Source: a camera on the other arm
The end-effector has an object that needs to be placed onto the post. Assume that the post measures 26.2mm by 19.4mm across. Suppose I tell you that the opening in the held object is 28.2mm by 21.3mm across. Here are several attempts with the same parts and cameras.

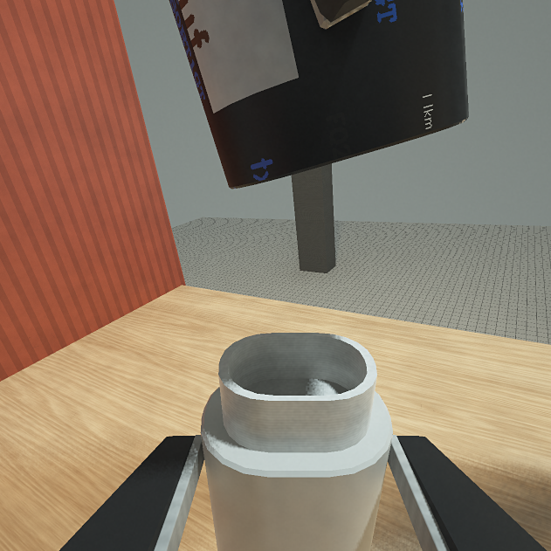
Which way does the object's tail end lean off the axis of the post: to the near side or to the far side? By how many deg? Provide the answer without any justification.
1 deg to the far side
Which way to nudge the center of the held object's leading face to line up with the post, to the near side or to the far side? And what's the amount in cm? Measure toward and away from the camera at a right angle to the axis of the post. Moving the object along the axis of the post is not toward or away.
0.39 cm to the near side
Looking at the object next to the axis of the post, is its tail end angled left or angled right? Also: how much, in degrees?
16 deg left
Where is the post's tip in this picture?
(297, 361)
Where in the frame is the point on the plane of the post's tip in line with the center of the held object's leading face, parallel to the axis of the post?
(326, 350)

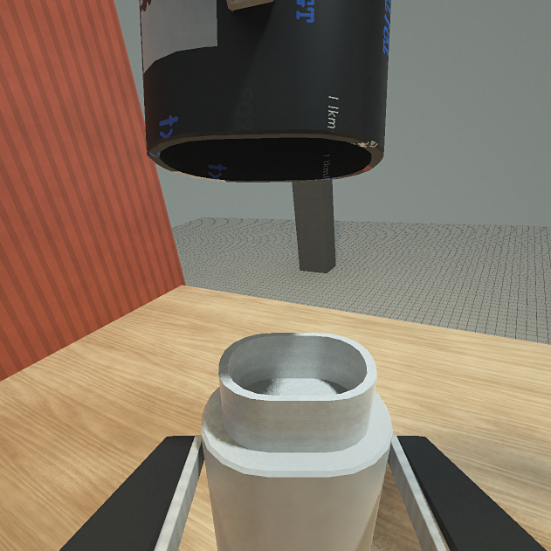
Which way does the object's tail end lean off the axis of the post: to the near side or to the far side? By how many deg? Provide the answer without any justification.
19 deg to the far side
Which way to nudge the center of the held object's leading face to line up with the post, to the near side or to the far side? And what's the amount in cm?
0.36 cm to the near side
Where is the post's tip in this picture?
(297, 361)
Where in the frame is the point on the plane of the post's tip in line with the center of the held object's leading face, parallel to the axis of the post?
(270, 350)

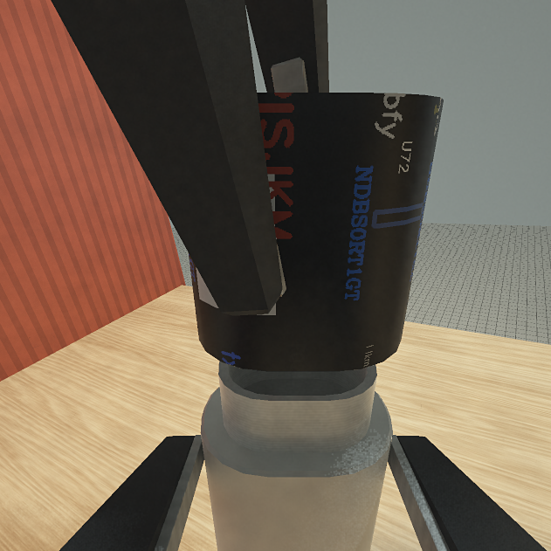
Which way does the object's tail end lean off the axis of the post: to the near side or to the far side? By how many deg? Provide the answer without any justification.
0 deg
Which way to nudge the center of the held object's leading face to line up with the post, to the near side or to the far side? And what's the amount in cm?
0.02 cm to the near side
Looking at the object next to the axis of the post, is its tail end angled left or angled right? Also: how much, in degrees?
0 deg
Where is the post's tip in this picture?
(297, 361)
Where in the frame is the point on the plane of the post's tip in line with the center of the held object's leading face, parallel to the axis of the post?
(298, 361)

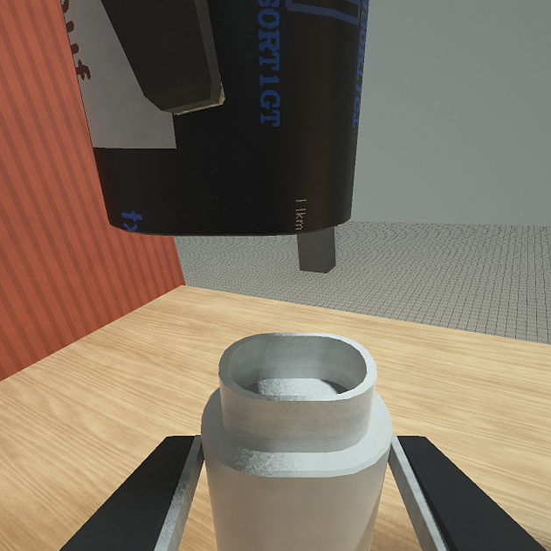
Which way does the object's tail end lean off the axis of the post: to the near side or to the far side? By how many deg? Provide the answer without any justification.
1 deg to the far side
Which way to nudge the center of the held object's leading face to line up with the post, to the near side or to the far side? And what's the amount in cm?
0.01 cm to the far side
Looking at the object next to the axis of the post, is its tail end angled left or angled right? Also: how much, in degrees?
0 deg
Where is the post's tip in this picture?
(297, 361)
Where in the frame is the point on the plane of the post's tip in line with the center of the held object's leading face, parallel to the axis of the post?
(243, 363)

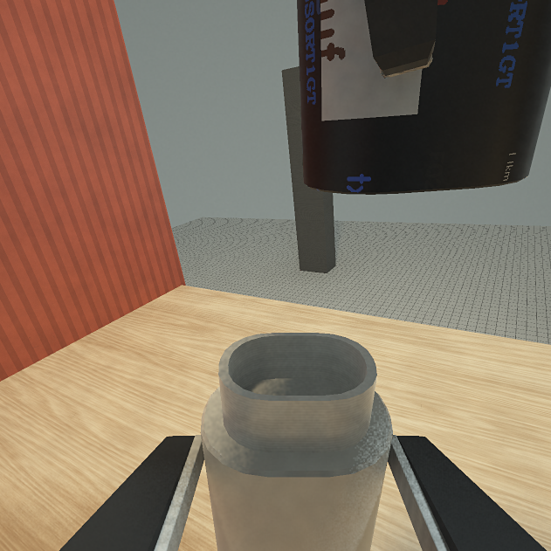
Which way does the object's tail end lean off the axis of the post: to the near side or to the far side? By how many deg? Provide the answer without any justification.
2 deg to the near side
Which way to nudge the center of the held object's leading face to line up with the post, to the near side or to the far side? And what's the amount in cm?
1.08 cm to the near side
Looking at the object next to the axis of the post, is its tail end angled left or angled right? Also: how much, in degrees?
3 deg left
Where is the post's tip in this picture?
(297, 361)
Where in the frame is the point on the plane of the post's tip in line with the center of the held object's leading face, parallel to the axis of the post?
(382, 338)

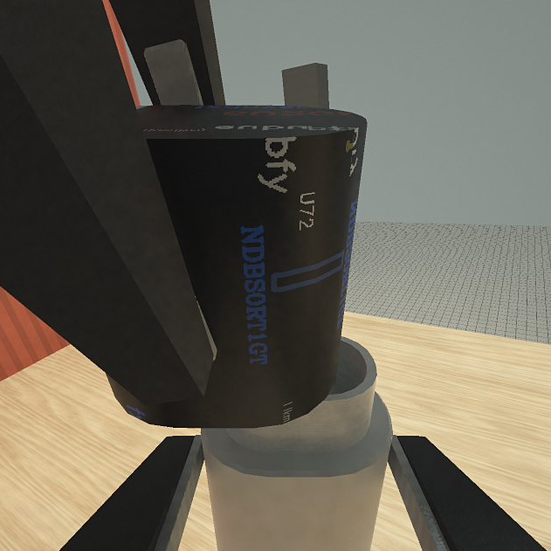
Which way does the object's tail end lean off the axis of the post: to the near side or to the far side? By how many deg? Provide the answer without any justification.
8 deg to the near side
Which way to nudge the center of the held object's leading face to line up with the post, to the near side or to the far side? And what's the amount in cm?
0.60 cm to the far side
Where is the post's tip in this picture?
(297, 361)
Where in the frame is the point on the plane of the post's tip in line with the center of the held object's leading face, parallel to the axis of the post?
(230, 387)

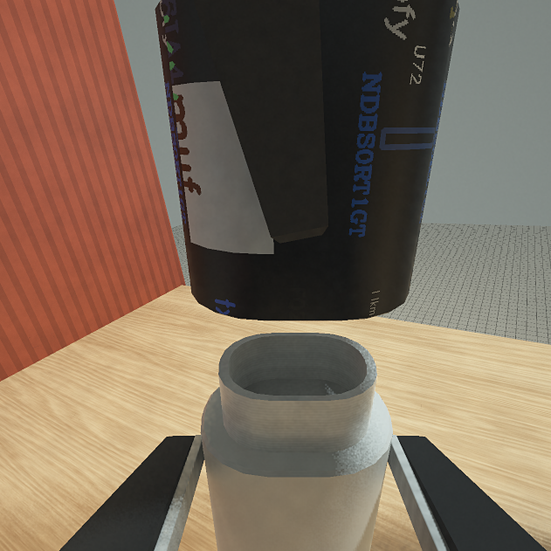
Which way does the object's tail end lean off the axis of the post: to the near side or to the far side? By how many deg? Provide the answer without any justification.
0 deg
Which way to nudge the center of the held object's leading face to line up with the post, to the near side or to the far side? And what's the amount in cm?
0.00 cm
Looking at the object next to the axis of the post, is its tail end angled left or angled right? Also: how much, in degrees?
0 deg
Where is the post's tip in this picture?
(297, 361)
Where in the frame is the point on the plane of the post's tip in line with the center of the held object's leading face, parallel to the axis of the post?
(297, 361)
